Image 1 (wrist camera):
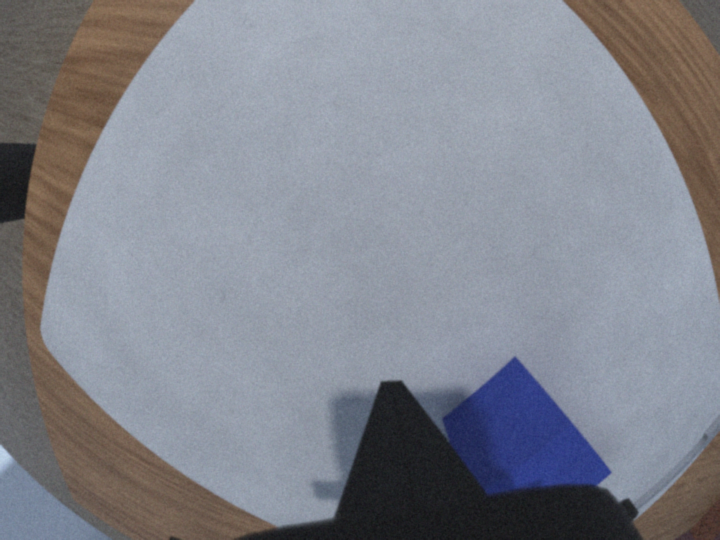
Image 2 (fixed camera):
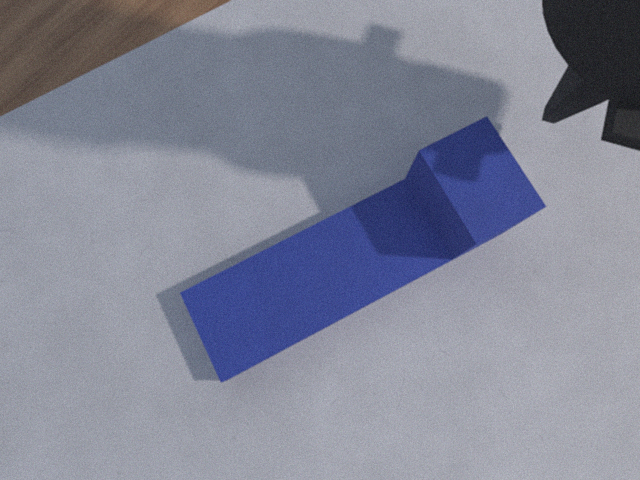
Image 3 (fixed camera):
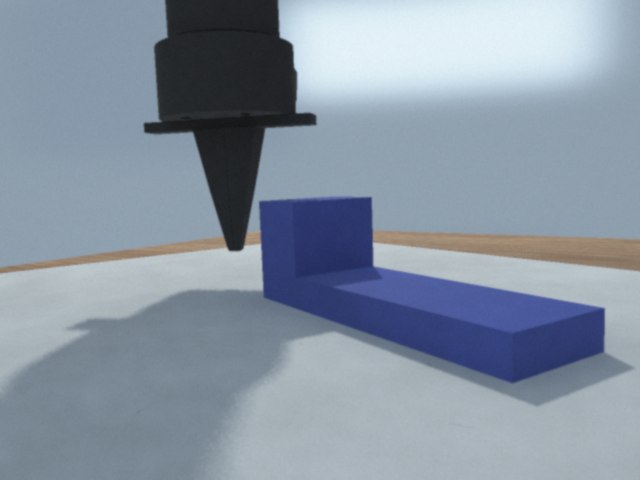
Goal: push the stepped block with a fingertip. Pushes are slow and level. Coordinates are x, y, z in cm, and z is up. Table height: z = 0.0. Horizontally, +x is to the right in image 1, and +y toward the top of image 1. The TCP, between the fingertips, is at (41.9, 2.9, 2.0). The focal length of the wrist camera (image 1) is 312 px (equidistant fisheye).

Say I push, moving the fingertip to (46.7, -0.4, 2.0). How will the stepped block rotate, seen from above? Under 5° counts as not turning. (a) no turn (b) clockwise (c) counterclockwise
a

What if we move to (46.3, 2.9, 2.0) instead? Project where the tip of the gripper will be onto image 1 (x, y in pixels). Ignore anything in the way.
(501, 378)

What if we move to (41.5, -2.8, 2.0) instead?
(375, 479)
